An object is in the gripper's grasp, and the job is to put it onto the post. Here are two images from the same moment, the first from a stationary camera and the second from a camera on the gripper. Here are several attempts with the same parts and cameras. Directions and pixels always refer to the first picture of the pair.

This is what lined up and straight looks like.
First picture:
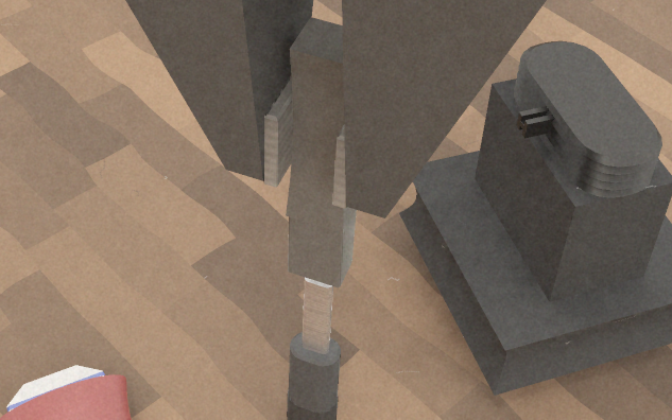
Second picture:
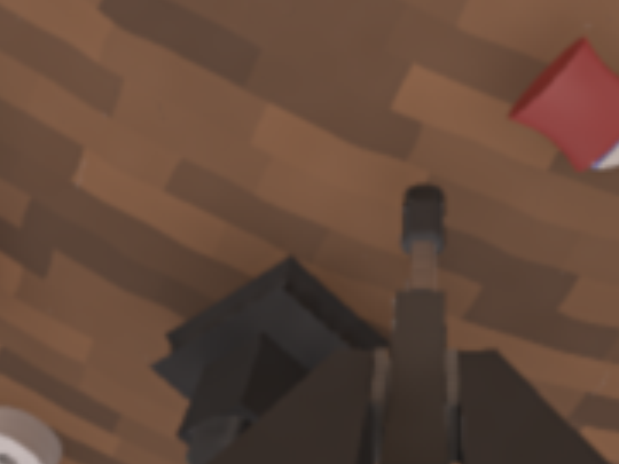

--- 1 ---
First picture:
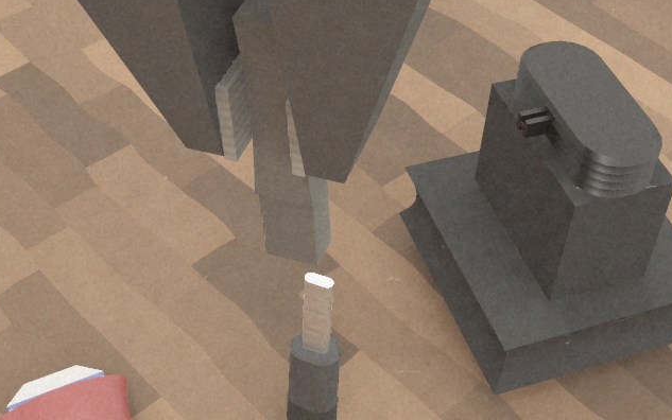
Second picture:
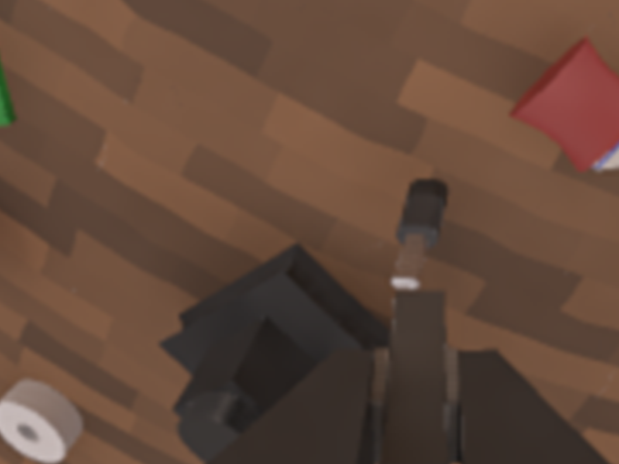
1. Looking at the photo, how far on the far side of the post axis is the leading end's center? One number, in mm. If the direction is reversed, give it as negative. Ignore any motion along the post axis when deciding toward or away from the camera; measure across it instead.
1.4
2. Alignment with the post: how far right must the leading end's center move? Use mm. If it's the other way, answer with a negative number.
4.1
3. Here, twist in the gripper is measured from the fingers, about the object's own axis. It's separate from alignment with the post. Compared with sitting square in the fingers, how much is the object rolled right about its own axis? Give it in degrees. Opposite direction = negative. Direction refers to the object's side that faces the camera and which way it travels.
0
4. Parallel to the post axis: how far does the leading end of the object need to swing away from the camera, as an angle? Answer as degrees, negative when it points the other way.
2
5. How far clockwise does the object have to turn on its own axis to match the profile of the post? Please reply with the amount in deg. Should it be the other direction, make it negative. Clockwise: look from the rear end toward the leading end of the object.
0
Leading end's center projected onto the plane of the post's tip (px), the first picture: (298, 273)

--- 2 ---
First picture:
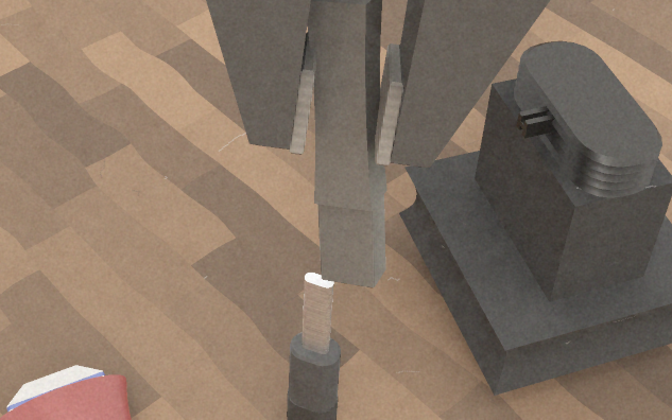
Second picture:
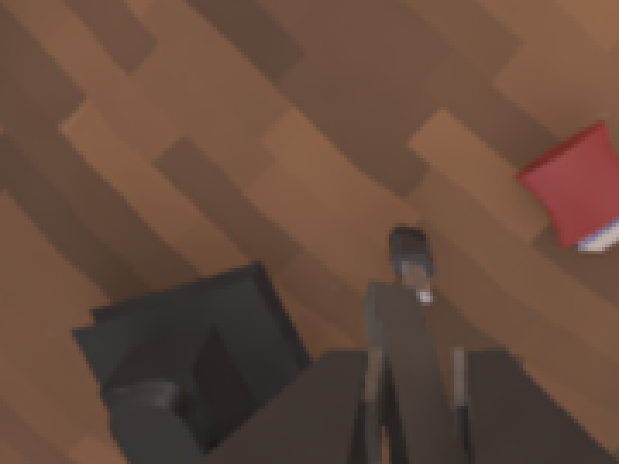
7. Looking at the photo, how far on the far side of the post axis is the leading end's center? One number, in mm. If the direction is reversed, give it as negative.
-2.0
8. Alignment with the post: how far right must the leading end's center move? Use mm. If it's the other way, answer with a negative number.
-6.5
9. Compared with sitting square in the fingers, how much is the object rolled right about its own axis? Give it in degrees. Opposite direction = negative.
-20
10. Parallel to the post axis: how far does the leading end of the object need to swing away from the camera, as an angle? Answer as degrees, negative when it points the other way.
19
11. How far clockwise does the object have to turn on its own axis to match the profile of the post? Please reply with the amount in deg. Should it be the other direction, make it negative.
0
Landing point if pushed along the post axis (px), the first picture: (352, 290)
